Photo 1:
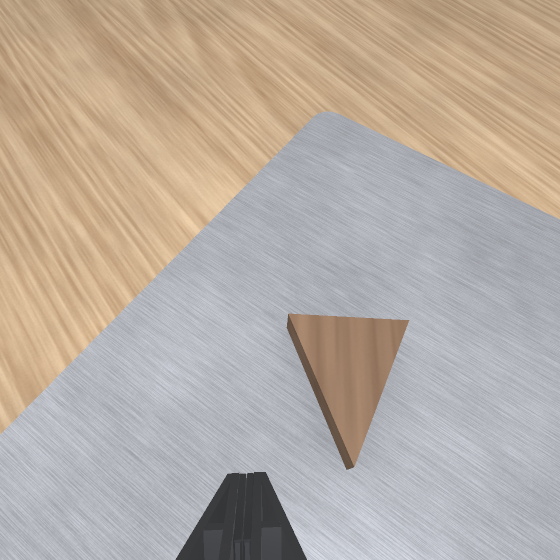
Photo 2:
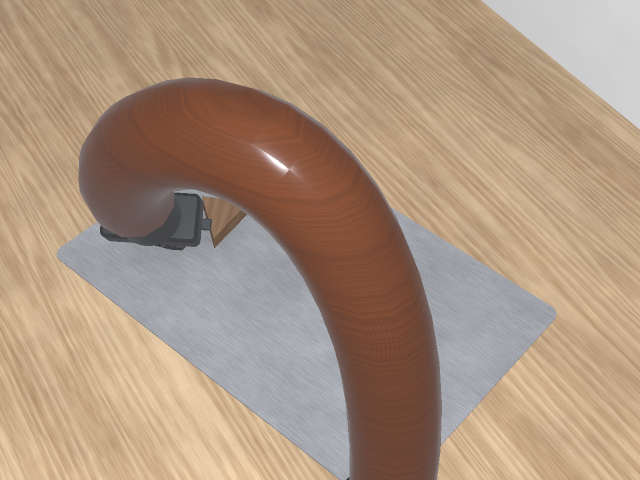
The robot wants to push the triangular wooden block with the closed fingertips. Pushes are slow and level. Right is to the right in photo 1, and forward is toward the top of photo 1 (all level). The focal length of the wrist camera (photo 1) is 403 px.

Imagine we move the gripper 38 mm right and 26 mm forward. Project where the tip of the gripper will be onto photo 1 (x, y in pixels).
(358, 408)

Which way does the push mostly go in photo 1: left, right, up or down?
right

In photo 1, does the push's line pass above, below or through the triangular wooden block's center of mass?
Below it

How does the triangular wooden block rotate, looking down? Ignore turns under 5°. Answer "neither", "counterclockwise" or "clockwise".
counterclockwise
